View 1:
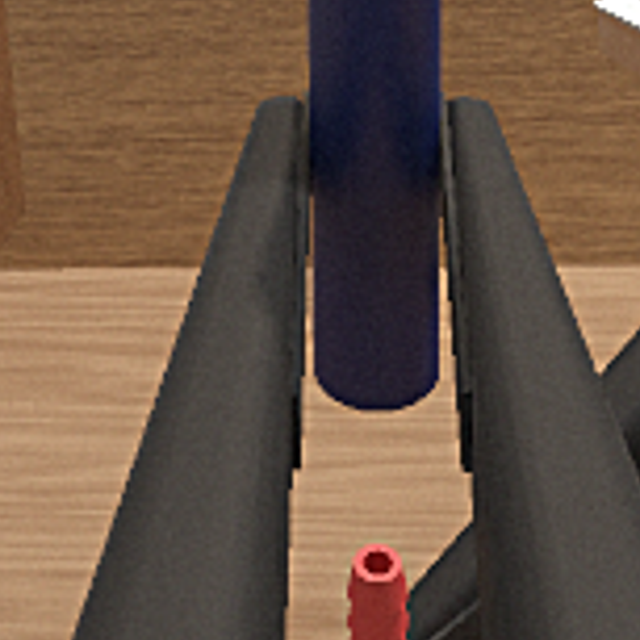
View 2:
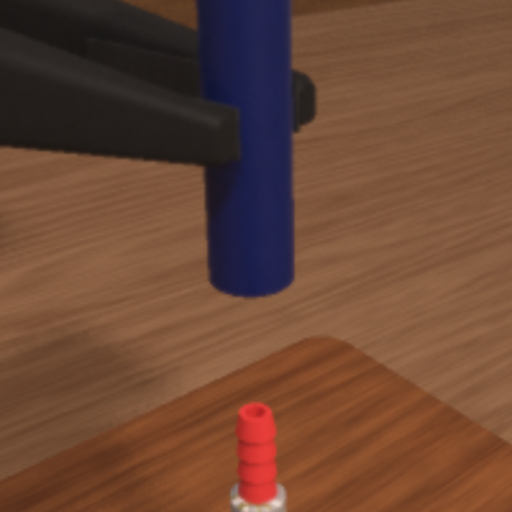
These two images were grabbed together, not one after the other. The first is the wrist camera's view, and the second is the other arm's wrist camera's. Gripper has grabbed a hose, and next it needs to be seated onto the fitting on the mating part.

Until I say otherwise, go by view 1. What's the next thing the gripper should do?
It's lined up and straight, so guide it straight on.
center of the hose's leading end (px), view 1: (376, 370)
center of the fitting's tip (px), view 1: (377, 562)
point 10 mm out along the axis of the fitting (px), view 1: (376, 469)
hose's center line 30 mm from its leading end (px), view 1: (374, 64)
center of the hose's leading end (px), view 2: (251, 278)
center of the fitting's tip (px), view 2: (255, 412)
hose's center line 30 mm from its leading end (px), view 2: (245, 53)
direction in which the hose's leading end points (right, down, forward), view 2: [0.04, 0.92, 0.38]
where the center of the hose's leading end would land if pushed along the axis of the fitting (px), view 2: (255, 412)
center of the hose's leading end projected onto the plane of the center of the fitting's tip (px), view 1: (377, 562)
